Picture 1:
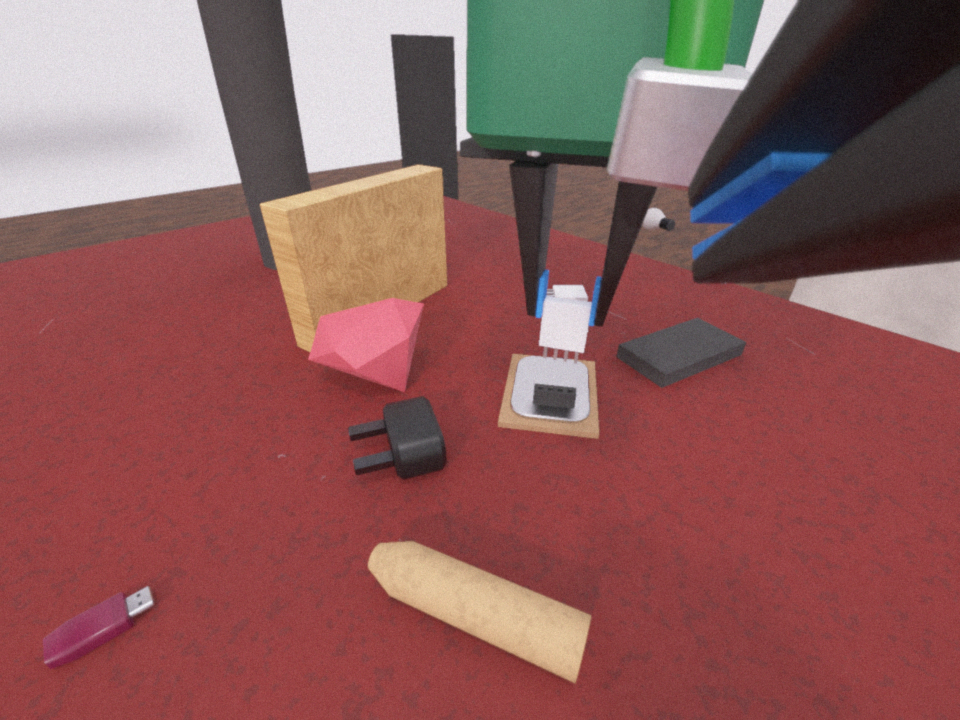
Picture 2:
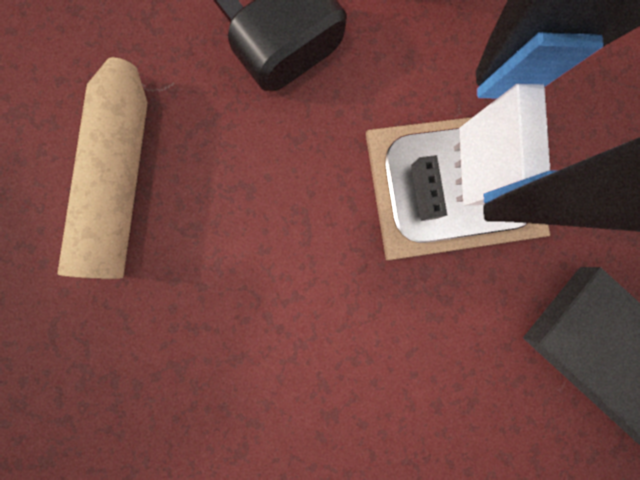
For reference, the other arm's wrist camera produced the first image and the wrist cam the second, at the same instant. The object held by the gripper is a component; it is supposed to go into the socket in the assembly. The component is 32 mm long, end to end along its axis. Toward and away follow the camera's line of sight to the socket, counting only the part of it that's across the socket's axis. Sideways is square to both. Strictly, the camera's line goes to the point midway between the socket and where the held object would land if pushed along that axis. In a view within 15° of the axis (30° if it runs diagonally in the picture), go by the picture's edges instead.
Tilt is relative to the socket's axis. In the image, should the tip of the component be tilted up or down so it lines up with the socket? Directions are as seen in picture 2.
down
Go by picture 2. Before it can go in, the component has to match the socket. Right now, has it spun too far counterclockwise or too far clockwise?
clockwise
